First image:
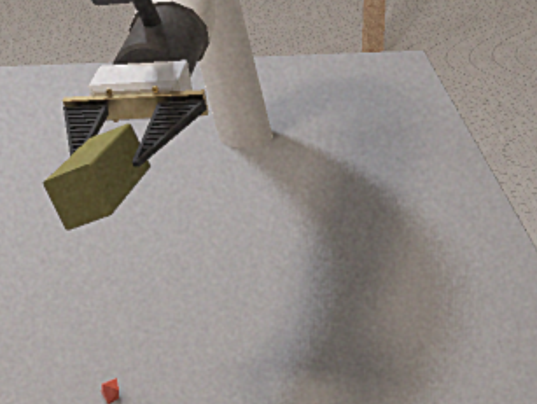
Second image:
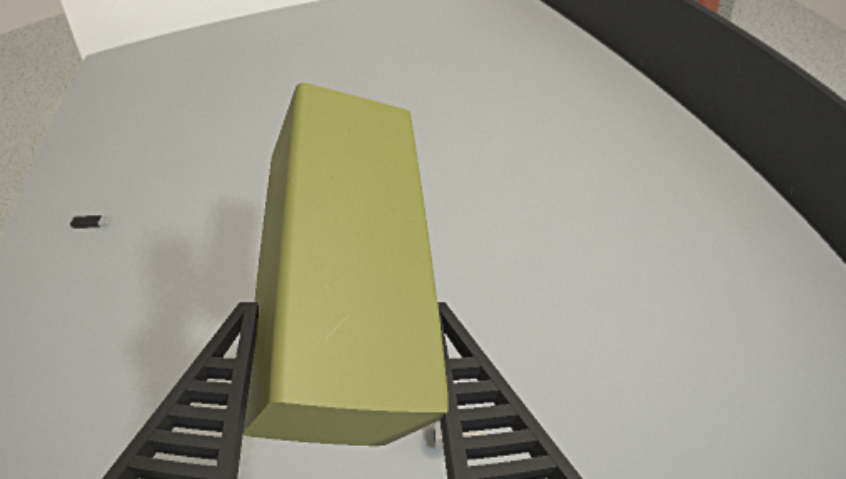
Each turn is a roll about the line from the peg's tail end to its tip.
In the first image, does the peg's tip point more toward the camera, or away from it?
toward

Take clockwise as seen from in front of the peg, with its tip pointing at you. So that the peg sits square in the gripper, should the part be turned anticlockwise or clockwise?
clockwise
